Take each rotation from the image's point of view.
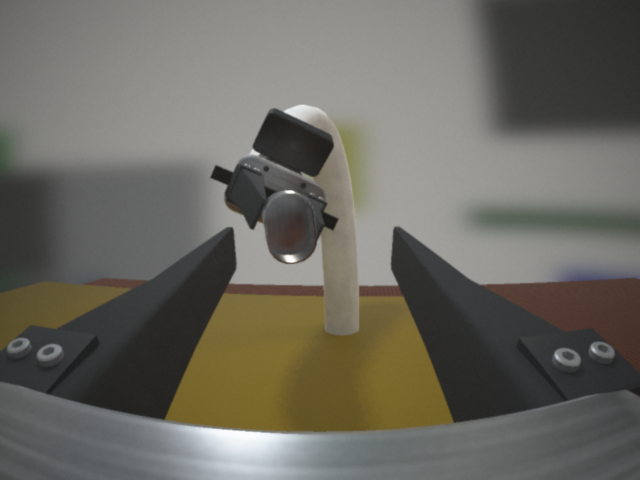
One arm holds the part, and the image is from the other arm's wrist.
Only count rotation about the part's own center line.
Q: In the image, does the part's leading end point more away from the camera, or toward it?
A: toward

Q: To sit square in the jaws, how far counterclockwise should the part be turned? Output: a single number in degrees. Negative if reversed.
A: -32
